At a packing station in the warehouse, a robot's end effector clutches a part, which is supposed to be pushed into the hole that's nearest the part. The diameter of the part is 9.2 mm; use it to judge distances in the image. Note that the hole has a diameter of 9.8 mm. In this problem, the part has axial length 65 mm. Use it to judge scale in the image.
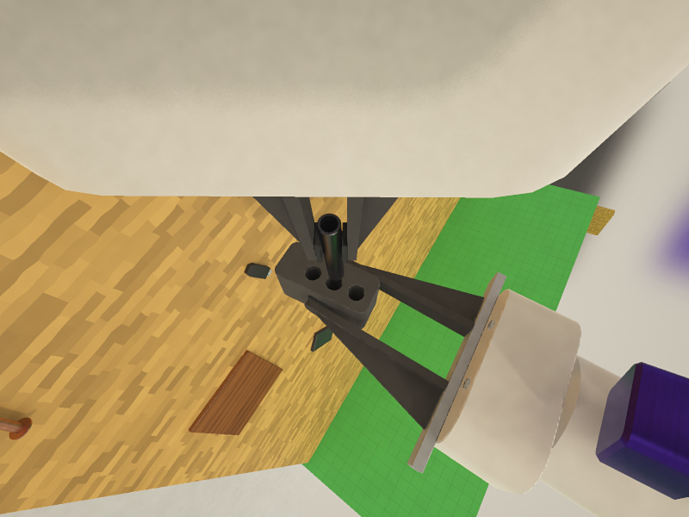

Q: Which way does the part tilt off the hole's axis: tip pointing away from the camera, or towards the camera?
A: away
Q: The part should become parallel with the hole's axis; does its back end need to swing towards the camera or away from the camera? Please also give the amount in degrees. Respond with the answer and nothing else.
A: away, 11 degrees
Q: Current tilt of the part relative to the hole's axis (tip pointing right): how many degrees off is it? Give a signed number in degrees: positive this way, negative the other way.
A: 1
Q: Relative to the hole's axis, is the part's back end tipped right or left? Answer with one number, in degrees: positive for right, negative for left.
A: -1
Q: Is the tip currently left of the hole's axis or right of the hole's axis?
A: right
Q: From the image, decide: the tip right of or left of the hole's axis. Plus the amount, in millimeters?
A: right, 1.6 mm
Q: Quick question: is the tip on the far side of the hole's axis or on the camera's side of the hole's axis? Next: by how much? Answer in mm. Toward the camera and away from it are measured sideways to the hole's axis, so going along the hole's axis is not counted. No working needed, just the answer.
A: far side, 0.9 mm
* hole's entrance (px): (334, 282)
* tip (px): (336, 272)
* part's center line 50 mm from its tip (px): (331, 239)
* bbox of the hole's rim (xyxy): [326, 275, 342, 290]
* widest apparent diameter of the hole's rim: 16 px
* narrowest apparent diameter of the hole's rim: 15 px
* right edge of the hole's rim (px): (342, 281)
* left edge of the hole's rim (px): (326, 283)
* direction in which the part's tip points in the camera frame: [0.02, 0.32, 0.95]
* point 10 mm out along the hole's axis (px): (333, 274)
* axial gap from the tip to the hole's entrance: 10.7 mm
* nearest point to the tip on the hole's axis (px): (333, 274)
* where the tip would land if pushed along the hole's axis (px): (336, 281)
